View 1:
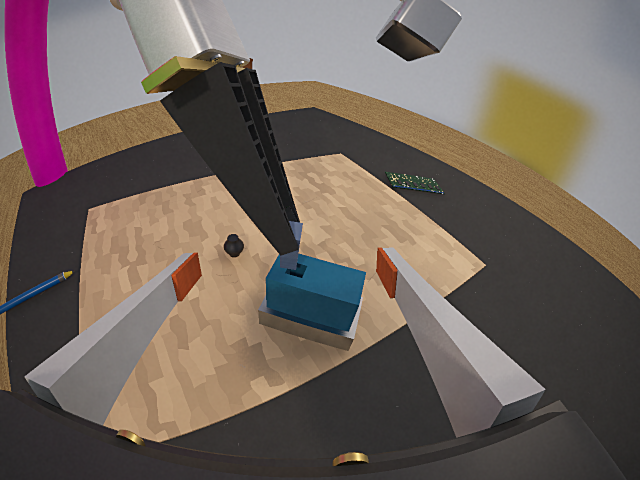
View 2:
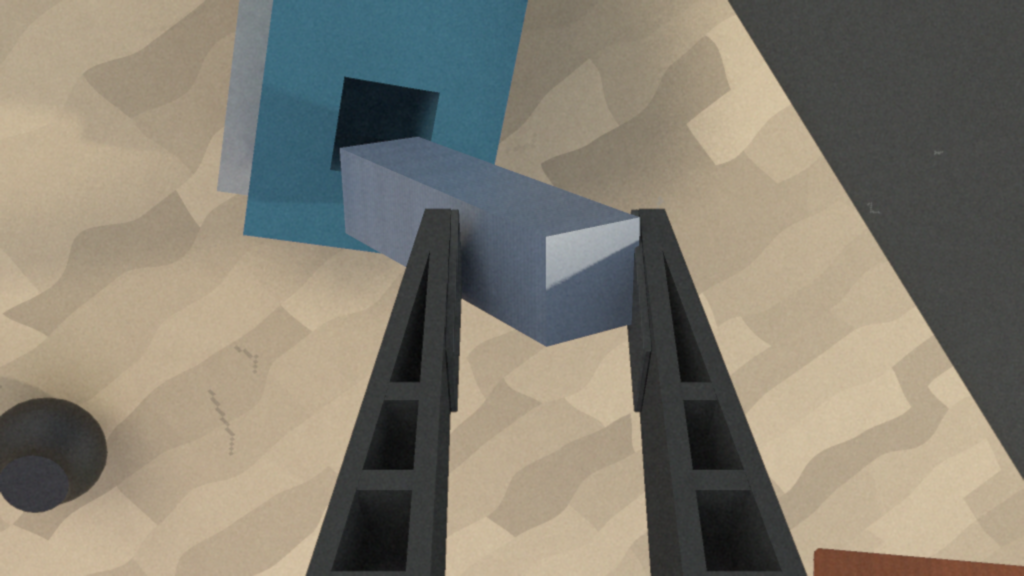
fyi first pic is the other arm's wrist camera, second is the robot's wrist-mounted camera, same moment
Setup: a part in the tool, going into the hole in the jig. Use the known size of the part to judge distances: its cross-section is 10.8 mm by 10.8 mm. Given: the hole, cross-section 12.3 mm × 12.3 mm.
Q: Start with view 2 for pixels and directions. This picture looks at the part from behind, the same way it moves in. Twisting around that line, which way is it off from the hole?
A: Counterclockwise.

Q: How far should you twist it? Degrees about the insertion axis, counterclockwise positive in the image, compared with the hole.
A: -11.8

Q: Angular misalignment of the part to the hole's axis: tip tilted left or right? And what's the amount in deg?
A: Left, 22.5 degrees

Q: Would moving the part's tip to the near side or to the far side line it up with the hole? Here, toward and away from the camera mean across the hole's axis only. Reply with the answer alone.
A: Near side

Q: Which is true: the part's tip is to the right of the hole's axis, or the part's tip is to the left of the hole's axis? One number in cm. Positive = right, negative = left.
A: -0.21

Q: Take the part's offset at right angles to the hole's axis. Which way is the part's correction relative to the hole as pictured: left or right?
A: Right
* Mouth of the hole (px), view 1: (296, 269)
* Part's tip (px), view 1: (289, 261)
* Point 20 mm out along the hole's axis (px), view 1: (298, 248)
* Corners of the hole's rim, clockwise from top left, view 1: (290, 261), (307, 265), (302, 278), (284, 273)
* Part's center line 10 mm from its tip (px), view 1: (289, 255)
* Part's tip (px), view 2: (382, 184)
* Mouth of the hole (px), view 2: (384, 131)
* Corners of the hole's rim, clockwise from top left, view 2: (344, 76), (439, 92), (423, 183), (329, 169)
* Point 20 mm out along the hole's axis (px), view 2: (397, 173)
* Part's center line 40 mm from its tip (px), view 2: (565, 268)
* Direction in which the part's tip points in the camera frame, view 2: [-0.54, -0.28, 0.79]
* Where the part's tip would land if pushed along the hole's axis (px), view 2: (378, 171)
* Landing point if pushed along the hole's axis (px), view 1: (288, 267)
